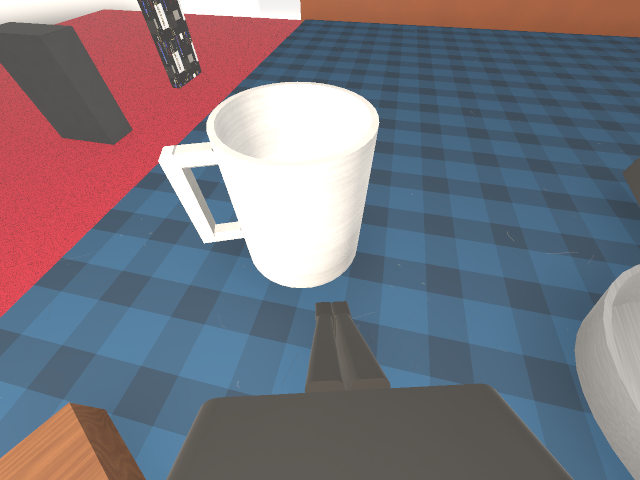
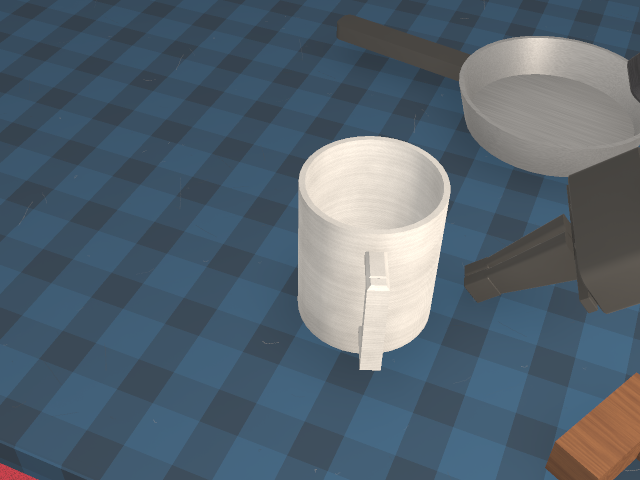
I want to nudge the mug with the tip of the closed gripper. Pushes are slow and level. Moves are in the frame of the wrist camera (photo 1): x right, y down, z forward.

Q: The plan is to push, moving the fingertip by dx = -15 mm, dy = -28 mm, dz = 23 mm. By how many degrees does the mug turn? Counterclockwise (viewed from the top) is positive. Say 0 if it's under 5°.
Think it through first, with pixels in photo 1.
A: The push goes from (331, 314) to (309, 265).
In photo 1, it goes mostly up.
The center of mass is at (291, 201). Projected to the push's height, it's at (295, 233).
The push's line passes through the center of mass.
Pushing up, through the center of mass, slides it with almost no turn.
Answer: 0

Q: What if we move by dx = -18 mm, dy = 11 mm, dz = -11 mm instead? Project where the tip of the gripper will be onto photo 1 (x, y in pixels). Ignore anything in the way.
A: (301, 338)

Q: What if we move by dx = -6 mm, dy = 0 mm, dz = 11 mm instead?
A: (321, 310)
